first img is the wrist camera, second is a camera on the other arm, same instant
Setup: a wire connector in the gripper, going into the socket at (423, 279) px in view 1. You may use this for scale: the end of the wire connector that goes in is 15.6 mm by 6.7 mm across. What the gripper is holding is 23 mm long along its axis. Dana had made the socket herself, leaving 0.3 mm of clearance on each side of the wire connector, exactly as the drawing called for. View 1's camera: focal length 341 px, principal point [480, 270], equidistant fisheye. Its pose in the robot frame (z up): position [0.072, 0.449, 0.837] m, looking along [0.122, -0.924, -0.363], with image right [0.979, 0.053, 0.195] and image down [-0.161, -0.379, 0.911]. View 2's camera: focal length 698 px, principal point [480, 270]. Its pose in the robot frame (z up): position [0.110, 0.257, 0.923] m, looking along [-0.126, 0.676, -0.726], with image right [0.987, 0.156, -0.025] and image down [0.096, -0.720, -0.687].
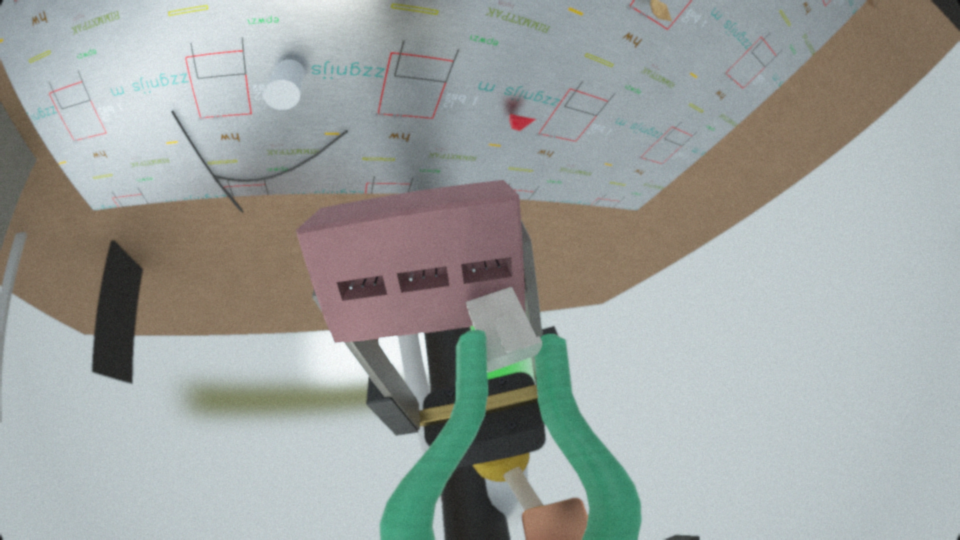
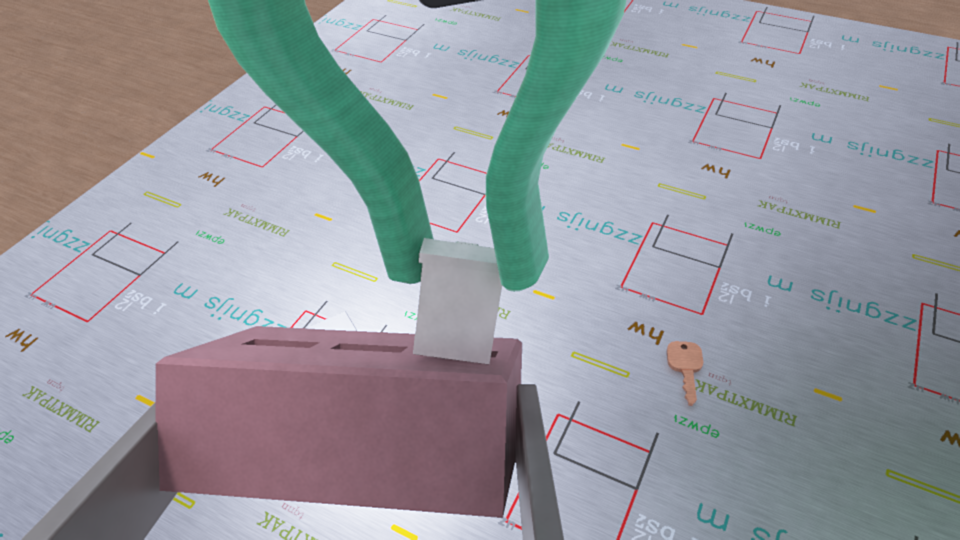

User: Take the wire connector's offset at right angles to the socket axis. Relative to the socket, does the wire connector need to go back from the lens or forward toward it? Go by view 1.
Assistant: Forward toward the lens, 9 mm.
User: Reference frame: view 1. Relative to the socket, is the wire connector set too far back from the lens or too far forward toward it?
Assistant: Too far back from the lens, 9 mm.
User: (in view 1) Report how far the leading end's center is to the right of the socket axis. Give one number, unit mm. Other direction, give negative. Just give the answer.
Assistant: 21
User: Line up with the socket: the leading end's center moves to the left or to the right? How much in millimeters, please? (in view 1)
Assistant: 21 mm left
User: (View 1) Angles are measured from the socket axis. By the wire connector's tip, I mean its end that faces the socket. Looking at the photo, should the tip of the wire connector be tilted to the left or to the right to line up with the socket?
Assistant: To the right.
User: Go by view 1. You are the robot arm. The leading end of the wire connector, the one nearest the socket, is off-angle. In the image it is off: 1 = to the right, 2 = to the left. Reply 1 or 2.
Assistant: 2
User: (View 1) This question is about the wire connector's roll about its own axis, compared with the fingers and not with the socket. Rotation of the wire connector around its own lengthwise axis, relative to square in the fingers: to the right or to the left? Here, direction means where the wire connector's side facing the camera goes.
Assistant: left
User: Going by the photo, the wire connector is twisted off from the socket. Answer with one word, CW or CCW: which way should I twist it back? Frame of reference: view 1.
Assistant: CW
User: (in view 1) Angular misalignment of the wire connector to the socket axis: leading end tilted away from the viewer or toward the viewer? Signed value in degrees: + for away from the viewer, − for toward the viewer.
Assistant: -20.2
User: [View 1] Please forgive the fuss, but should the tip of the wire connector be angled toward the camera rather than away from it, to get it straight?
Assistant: No
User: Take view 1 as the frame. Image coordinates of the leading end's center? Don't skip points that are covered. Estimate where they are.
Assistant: [489, 300]
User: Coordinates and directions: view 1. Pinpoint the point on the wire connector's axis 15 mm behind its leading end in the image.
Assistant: [505, 336]
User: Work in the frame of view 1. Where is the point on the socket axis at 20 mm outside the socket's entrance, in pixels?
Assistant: [421, 313]
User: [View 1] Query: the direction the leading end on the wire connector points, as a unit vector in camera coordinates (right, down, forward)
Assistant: [-0.30, -0.68, 0.67]
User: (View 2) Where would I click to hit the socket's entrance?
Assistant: [369, 347]
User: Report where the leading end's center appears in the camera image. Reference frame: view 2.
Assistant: [452, 351]
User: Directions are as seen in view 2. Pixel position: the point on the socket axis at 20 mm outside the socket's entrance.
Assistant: [370, 258]
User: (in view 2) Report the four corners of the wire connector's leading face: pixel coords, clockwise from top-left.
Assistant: [416, 338], [490, 348], [489, 365], [412, 355]
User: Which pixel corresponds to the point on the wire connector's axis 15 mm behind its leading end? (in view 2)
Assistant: [461, 287]
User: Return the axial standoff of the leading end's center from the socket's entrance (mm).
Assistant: 2
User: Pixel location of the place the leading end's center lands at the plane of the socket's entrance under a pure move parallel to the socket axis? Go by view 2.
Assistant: [451, 361]
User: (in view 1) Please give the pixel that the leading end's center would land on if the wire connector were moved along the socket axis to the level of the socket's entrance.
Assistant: [489, 297]
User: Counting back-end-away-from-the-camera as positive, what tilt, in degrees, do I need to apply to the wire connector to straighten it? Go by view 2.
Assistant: 21.8 degrees
